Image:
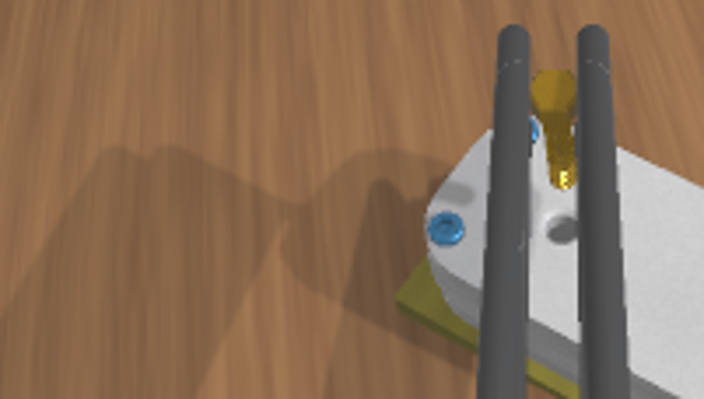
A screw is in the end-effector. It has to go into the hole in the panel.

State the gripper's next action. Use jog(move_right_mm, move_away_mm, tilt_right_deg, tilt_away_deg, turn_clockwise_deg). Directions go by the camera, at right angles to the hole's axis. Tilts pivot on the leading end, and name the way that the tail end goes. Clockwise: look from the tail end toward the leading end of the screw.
jog(-0.9, 0.1, 0, 2, 0)
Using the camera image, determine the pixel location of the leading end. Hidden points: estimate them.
(563, 178)
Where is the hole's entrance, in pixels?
(561, 226)
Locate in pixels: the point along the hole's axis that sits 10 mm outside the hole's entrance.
(557, 190)
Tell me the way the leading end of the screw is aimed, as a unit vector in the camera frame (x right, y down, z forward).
[0.06, 0.54, 0.84]
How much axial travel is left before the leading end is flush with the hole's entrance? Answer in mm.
13.2 mm
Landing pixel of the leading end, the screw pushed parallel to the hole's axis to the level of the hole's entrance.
(567, 226)
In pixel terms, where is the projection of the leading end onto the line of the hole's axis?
(556, 178)
